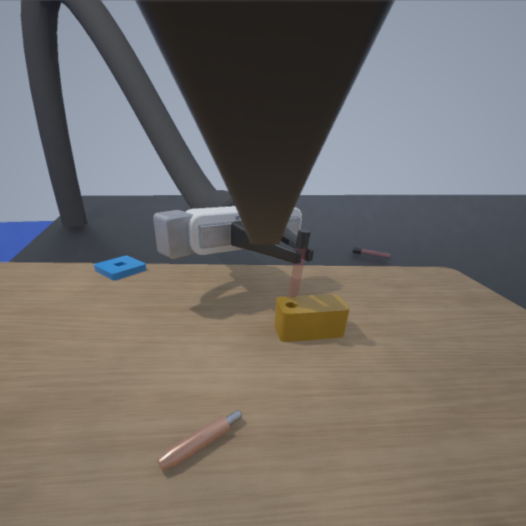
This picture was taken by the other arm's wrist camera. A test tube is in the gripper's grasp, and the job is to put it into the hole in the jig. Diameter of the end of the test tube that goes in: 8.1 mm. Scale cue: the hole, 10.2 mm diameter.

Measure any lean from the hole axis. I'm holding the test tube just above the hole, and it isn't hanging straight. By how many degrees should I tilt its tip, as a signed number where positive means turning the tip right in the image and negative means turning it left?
3°
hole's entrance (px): (291, 304)
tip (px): (292, 296)
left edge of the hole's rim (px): (285, 304)
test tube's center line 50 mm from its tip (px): (302, 241)
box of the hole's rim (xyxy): [285, 301, 297, 307]
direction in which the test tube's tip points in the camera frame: [-0.10, 0.87, 0.48]
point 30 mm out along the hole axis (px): (294, 273)
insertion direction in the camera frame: [-0.05, 0.88, 0.47]
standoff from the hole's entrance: 7.5 mm
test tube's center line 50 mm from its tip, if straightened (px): (299, 240)
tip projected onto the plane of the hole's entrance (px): (292, 304)
